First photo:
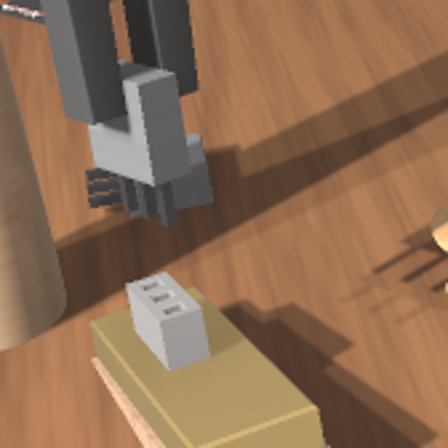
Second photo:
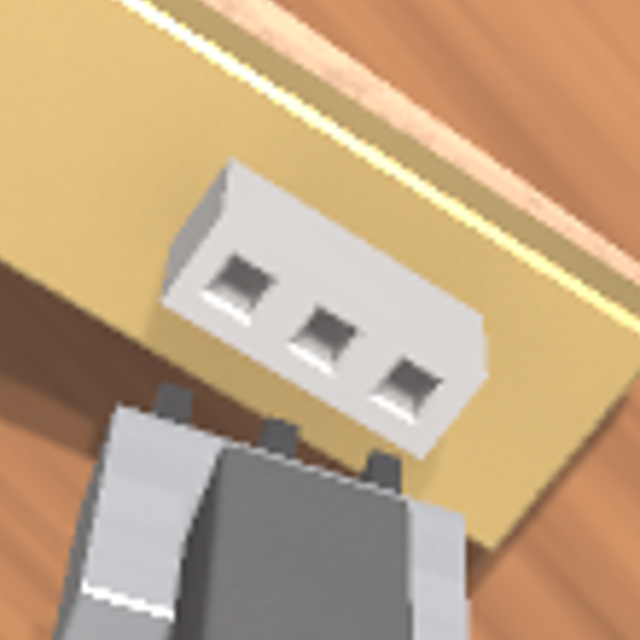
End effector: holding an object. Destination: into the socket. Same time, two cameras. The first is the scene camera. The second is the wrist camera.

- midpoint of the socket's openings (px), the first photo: [162, 295]
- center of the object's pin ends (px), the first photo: [150, 216]
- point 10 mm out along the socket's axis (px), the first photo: [153, 252]
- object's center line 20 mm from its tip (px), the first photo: [135, 126]
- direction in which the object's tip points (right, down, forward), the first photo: [0.14, 0.98, 0.15]
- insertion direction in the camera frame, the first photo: [0.16, 0.97, 0.18]
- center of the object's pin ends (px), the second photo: [278, 433]
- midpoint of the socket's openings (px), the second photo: [325, 340]
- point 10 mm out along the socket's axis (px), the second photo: [322, 399]
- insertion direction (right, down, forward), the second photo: [-0.01, -0.53, 0.85]
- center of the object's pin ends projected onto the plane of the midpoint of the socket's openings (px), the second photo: [287, 316]
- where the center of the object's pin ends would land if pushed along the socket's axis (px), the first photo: [167, 301]
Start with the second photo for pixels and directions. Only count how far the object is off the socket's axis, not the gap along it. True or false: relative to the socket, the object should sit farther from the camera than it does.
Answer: True
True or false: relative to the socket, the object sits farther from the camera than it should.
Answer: False
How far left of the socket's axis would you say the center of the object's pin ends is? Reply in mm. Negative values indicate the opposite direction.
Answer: 3.1
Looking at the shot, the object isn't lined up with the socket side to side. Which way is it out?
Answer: Left
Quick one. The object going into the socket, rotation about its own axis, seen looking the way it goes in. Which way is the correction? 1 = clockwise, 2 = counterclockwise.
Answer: 1
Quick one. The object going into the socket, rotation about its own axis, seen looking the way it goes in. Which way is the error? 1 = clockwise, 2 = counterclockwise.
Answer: 2
